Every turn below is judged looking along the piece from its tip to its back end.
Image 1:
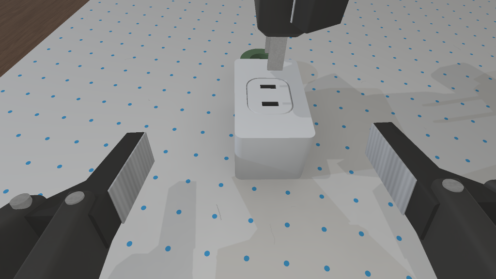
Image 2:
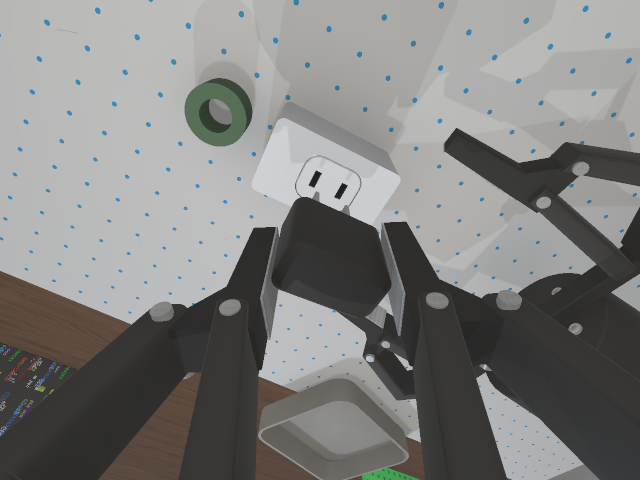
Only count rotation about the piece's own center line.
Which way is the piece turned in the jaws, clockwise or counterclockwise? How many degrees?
29° counterclockwise
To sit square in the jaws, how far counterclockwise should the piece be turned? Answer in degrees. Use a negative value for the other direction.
-29
